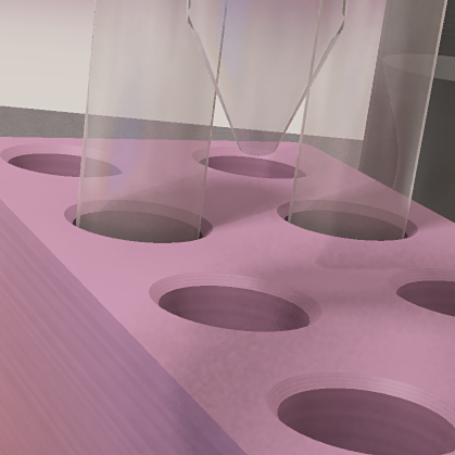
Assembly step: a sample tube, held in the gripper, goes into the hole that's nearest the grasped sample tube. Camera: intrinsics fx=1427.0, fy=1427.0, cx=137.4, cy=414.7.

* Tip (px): (257, 147)
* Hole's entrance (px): (235, 300)
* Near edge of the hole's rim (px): (231, 325)
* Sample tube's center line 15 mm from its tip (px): (262, 69)
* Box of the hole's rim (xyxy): [159, 276, 311, 327]
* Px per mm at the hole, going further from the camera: 1.7
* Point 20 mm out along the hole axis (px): (249, 196)
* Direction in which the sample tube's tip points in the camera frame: [-0.01, 0.79, 0.61]
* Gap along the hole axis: 28 mm
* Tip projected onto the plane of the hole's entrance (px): (237, 296)
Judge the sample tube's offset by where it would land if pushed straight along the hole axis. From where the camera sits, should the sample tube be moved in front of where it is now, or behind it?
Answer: in front
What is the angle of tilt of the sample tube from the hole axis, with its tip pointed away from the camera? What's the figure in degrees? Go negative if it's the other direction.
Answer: 14
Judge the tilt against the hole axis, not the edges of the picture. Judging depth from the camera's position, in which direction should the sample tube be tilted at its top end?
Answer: Away from the camera's position
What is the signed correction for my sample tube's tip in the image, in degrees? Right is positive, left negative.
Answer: -4°
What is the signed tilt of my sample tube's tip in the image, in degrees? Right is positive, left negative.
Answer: 4°
